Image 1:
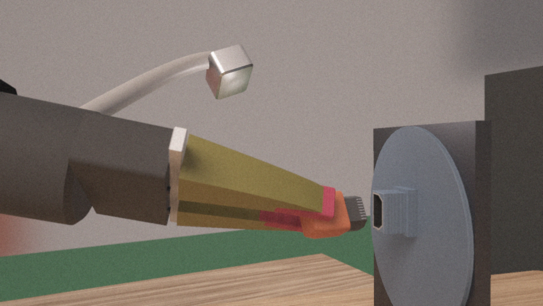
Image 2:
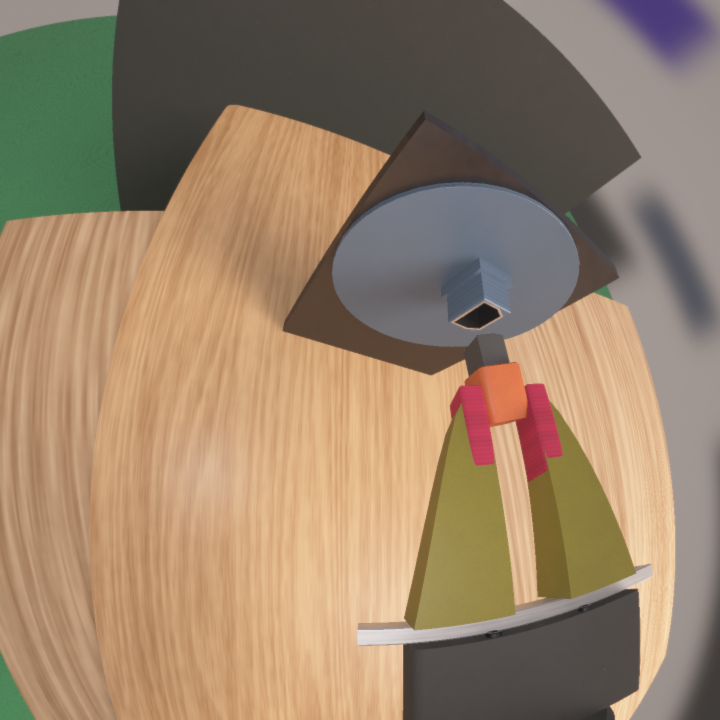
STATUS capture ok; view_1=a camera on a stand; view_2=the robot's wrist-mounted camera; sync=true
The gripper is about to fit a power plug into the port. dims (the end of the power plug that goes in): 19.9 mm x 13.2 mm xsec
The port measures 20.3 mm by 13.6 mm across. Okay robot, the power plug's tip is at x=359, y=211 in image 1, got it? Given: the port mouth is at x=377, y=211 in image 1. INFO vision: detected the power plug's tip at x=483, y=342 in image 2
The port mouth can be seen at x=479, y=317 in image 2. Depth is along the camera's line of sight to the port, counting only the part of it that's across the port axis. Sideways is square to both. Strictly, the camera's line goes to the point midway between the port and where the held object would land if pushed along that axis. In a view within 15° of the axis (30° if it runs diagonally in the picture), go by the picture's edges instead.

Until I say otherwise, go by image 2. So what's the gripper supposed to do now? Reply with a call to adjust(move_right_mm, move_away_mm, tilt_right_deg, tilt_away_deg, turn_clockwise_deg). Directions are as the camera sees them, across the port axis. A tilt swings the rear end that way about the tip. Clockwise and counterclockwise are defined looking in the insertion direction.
adjust(-0.9, -0.4, -9, -10, 27)
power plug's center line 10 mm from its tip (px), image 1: x=344, y=213
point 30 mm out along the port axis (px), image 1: x=330, y=213
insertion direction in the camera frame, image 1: [0.99, -0.01, 0.14]
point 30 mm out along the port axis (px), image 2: x=483, y=379
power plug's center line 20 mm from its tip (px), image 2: x=493, y=386
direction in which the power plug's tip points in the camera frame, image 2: [-0.11, -0.94, 0.31]
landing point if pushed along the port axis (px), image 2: x=481, y=318
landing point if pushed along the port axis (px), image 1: x=378, y=211
